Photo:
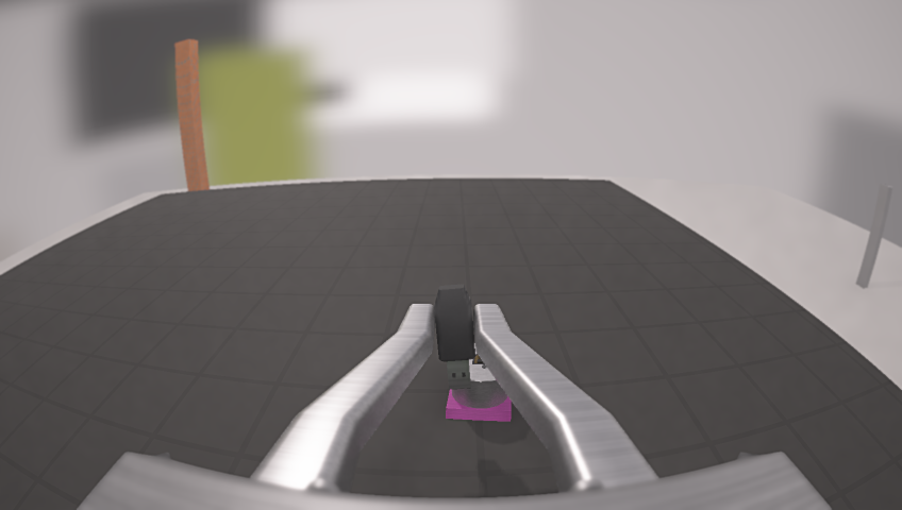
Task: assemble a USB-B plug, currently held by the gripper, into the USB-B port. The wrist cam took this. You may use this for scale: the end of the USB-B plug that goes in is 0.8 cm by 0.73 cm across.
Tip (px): (460, 385)
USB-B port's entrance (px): (484, 359)
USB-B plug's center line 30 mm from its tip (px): (453, 307)
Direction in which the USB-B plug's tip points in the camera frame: [0.08, 0.99, 0.09]
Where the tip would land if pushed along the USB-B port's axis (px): (460, 392)
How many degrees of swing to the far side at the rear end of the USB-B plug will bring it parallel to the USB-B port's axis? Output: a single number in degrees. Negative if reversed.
-10
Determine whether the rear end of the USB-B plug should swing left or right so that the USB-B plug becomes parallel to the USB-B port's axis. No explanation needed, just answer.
Right
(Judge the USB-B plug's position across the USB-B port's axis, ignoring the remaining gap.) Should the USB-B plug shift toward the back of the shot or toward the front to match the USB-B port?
Toward the back
